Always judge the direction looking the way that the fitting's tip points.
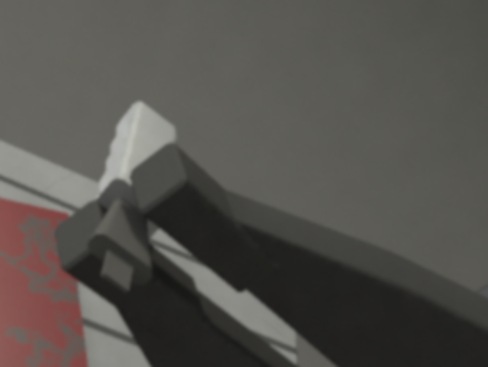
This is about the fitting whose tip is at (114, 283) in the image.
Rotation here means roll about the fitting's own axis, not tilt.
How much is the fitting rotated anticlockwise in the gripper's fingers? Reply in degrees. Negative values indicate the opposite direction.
-13
